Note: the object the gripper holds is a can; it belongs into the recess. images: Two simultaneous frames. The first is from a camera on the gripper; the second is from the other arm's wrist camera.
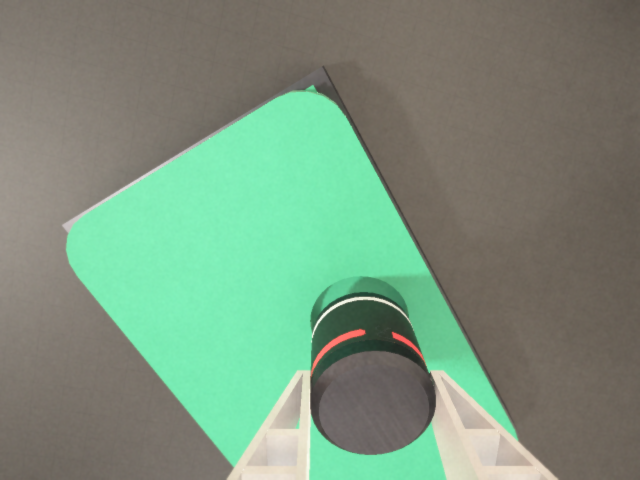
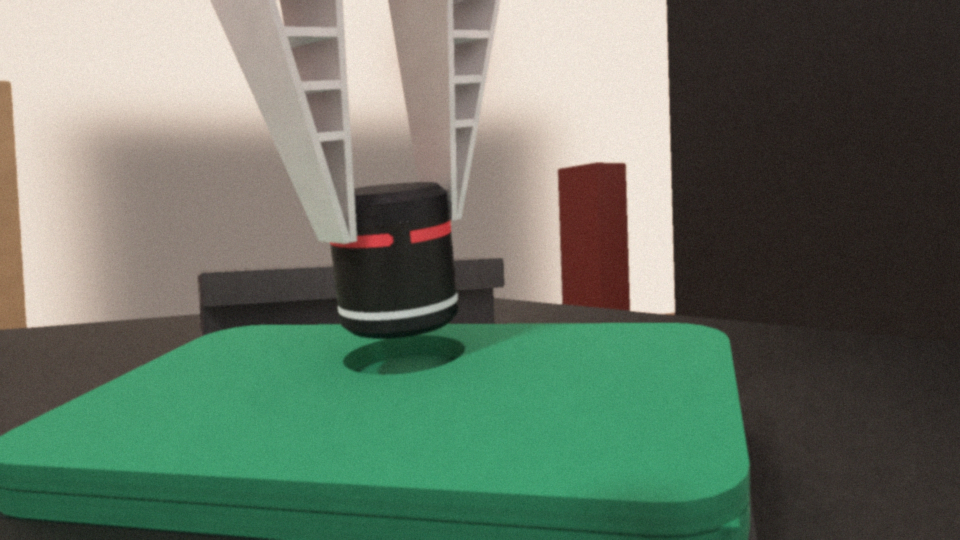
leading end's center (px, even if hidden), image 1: (361, 333)
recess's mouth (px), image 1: (359, 321)
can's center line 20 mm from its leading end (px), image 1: (368, 376)
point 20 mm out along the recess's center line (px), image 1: (365, 360)
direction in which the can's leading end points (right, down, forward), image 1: [0.00, -0.34, 0.94]
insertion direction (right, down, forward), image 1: [0.00, -0.34, 0.94]
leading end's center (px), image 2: (400, 323)
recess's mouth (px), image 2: (404, 353)
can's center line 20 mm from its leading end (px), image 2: (391, 241)
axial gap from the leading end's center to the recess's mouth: 7.4 mm
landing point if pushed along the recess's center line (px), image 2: (403, 353)
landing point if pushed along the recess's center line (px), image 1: (359, 320)

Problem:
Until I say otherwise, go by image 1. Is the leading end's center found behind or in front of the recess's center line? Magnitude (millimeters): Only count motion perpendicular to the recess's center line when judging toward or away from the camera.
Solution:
0.2 mm in front
